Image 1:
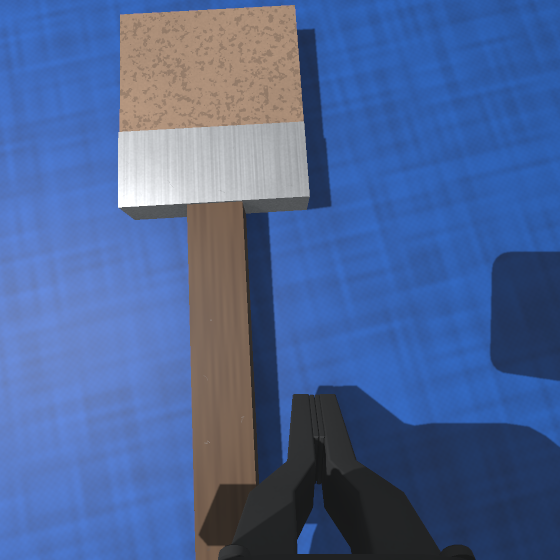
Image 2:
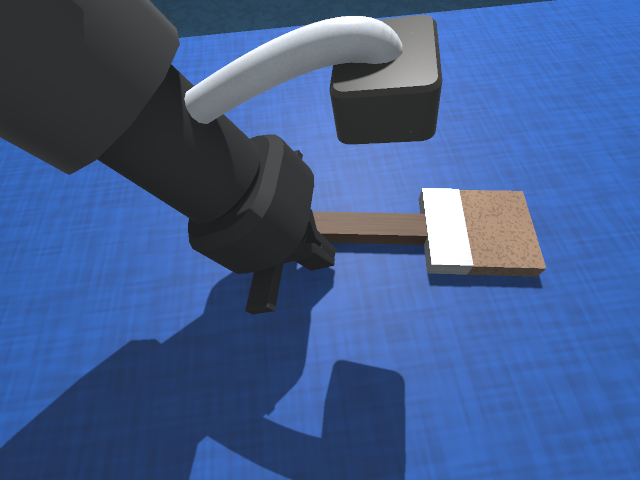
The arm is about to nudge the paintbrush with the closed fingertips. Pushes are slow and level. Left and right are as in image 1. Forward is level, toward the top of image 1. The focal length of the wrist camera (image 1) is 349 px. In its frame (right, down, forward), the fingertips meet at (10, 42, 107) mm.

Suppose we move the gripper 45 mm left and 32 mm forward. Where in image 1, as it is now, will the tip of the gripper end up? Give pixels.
(169, 313)

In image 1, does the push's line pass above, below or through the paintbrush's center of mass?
Below it

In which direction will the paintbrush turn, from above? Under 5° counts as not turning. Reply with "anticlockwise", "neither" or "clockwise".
clockwise
